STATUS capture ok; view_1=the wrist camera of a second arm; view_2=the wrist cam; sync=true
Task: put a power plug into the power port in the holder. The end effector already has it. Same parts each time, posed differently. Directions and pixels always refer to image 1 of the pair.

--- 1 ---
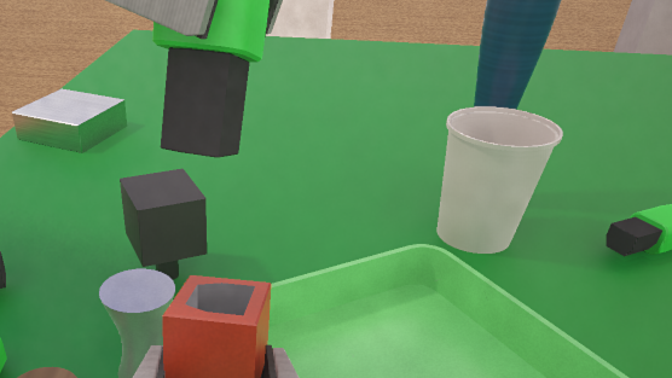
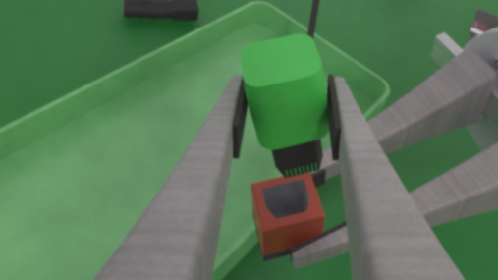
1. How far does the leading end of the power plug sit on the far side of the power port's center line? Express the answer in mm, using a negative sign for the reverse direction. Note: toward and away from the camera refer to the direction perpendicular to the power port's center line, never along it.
-1.0
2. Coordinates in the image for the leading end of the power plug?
x=199, y=151
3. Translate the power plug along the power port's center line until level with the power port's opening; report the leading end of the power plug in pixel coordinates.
x=198, y=298
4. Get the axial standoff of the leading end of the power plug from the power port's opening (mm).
30.0 mm

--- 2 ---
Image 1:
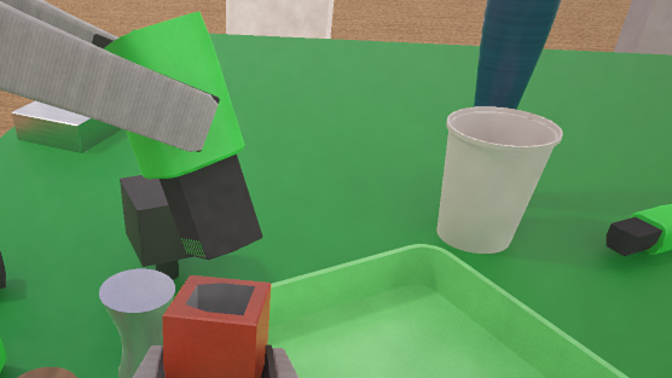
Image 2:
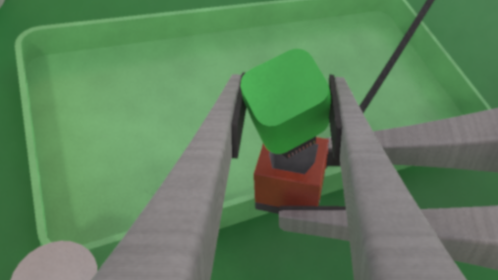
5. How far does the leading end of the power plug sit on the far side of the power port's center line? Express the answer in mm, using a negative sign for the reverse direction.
0.1
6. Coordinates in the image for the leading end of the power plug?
x=221, y=246
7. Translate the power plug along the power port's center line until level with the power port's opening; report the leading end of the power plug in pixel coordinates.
x=220, y=297
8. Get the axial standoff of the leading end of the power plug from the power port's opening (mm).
11.1 mm

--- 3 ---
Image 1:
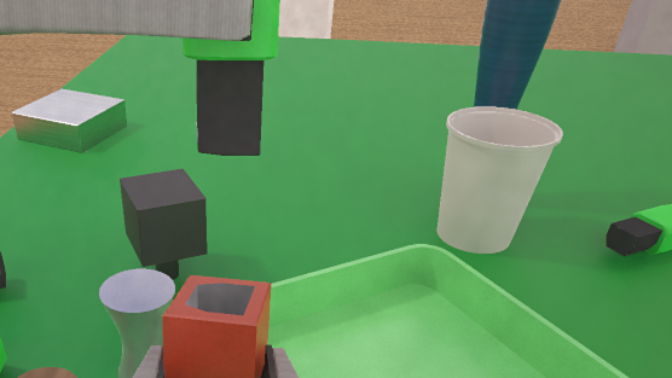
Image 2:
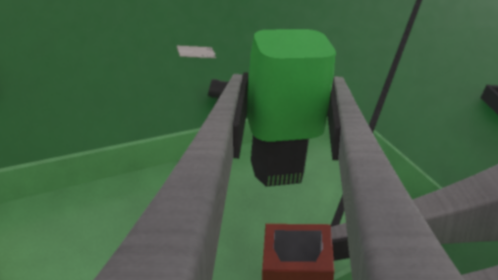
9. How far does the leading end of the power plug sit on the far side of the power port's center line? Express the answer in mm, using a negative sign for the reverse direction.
6.5
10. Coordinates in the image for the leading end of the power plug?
x=226, y=146
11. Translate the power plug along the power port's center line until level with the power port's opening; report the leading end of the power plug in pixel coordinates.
x=223, y=285
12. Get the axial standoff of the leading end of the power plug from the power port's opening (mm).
29.9 mm

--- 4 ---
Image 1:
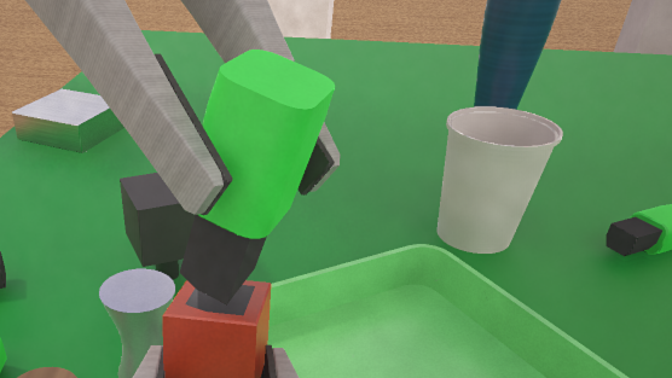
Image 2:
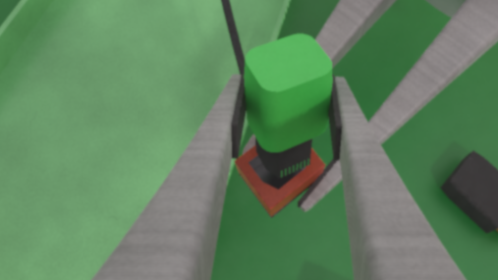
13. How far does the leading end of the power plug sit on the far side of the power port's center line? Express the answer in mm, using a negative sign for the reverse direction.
-1.6
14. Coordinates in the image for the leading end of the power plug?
x=215, y=273
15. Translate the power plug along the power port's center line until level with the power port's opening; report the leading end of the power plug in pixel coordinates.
x=215, y=300
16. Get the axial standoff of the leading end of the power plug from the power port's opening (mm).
5.8 mm
